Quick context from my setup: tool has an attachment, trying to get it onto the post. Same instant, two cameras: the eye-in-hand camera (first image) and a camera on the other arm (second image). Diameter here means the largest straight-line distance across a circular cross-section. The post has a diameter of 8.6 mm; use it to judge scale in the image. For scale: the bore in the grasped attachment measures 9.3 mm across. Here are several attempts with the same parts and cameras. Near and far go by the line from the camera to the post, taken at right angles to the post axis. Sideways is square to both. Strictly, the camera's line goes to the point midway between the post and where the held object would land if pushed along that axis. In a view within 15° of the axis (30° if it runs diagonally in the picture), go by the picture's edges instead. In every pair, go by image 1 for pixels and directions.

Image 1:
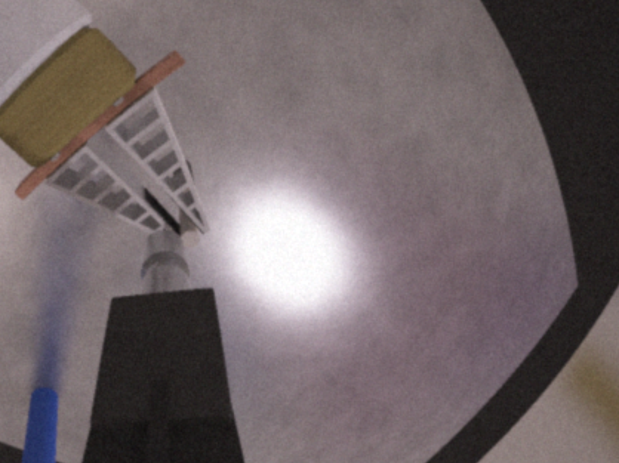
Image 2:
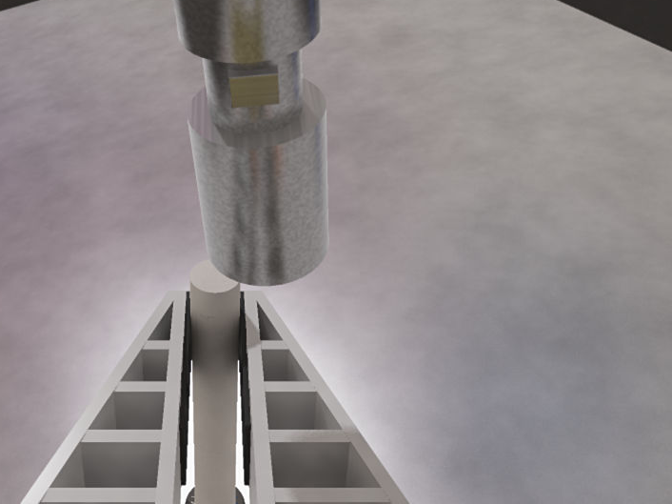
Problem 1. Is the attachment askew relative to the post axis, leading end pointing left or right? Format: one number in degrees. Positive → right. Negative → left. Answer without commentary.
-2
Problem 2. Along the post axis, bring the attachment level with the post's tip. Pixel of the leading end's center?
(163, 234)

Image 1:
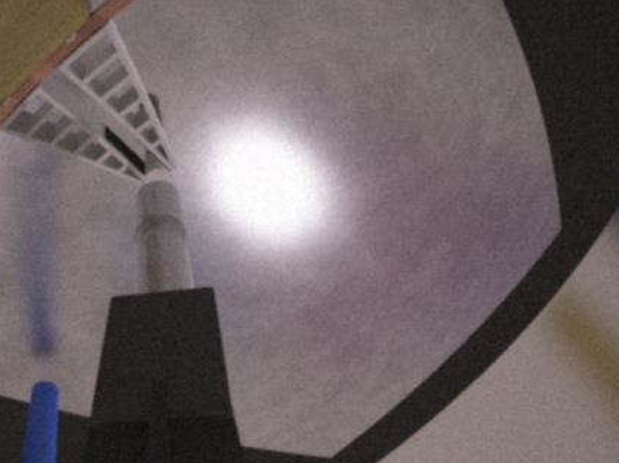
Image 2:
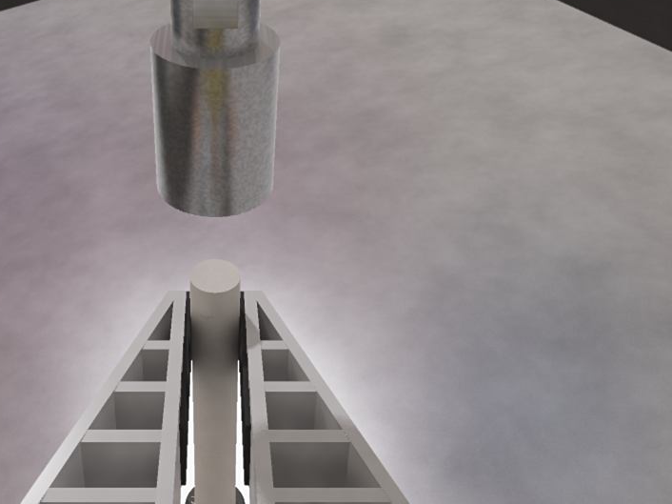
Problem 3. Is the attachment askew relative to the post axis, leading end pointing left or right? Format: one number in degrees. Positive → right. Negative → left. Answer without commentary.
0
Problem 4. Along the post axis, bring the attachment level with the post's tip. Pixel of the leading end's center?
(155, 178)

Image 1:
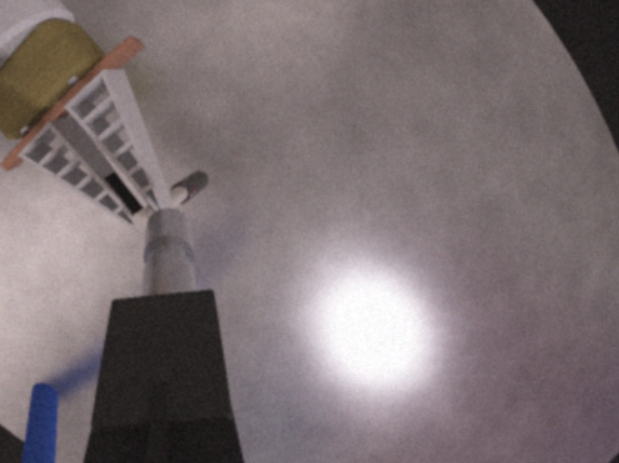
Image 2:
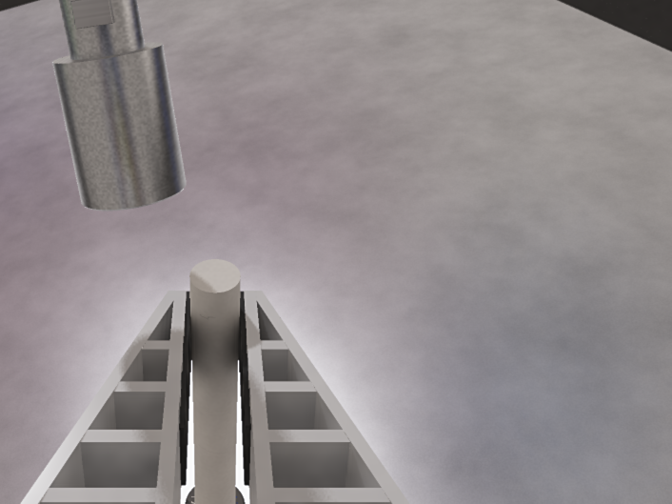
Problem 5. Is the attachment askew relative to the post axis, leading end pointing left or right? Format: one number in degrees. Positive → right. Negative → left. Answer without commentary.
-18
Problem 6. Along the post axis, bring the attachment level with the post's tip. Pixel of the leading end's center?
(175, 221)

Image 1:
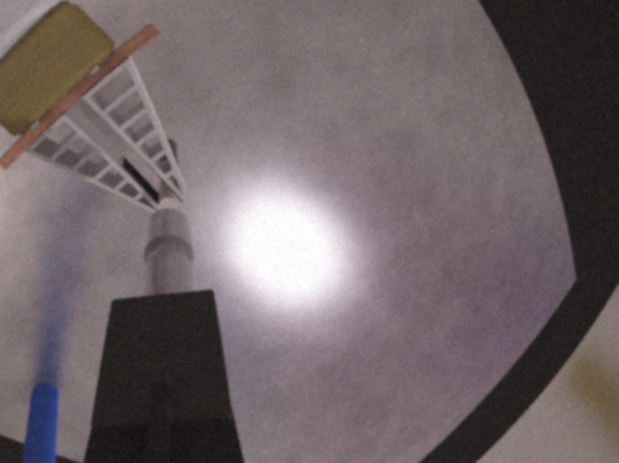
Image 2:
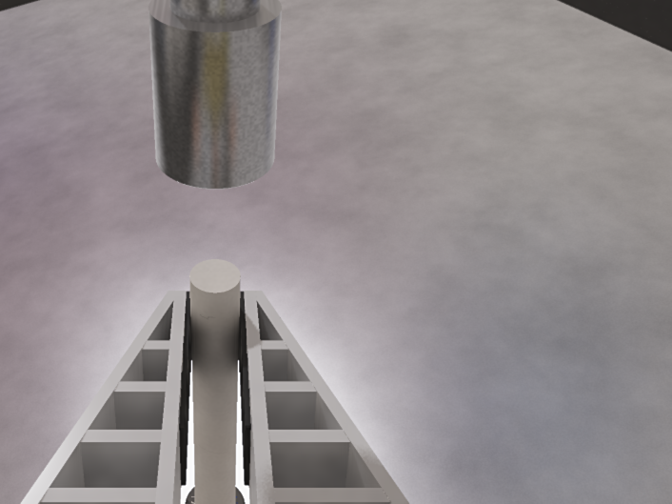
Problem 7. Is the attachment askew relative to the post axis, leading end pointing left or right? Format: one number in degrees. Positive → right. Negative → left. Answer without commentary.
0
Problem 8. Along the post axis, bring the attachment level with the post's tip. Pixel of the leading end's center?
(168, 206)

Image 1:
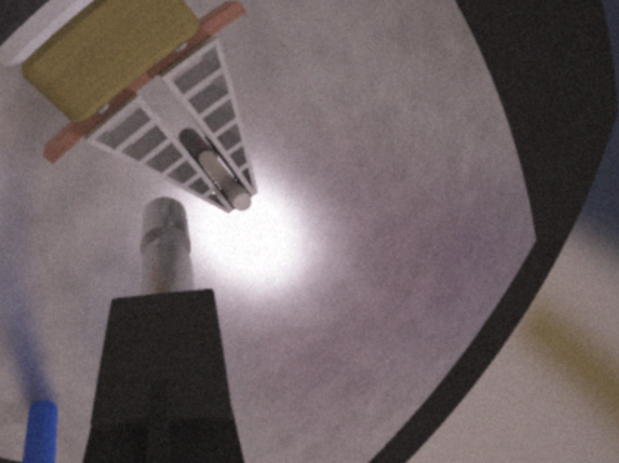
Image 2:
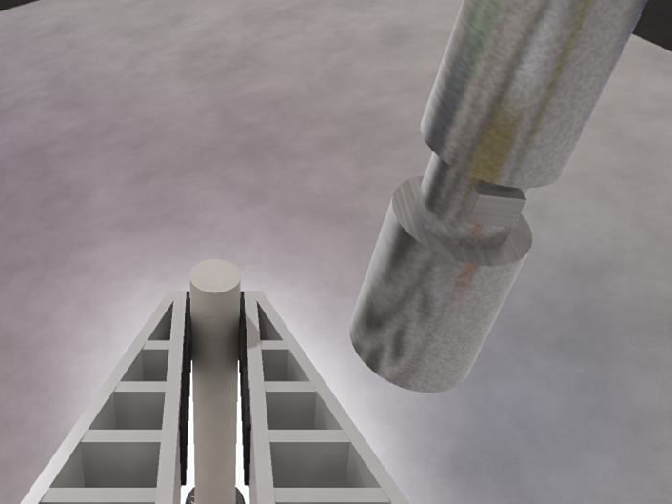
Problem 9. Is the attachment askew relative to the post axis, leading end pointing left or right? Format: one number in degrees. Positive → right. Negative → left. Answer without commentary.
+8
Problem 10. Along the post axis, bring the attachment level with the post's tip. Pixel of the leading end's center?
(163, 213)

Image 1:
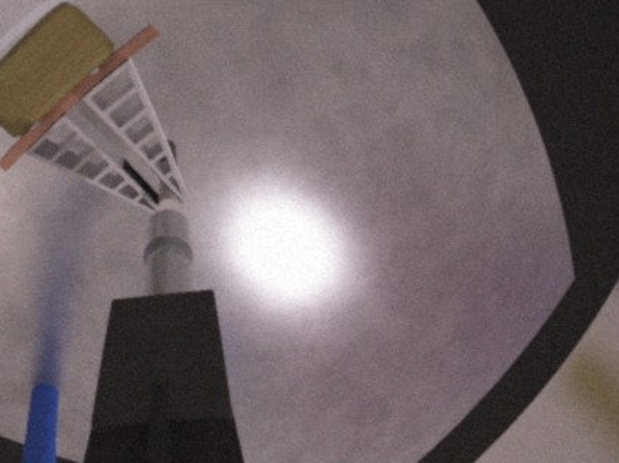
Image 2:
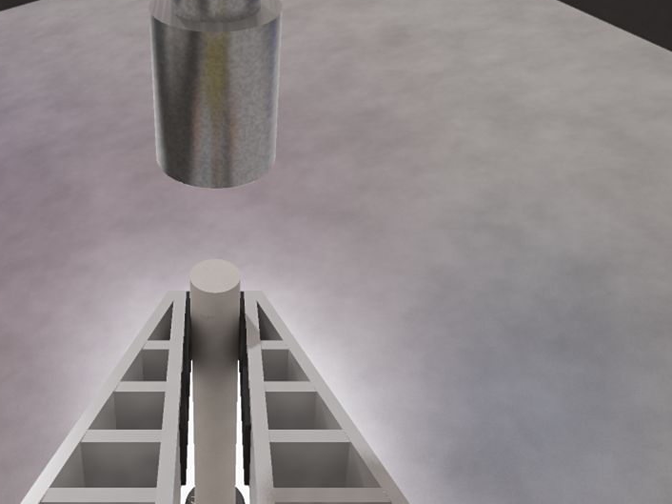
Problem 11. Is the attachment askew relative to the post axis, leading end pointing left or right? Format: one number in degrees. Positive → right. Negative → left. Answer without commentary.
0
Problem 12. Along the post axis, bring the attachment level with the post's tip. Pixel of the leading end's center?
(167, 206)
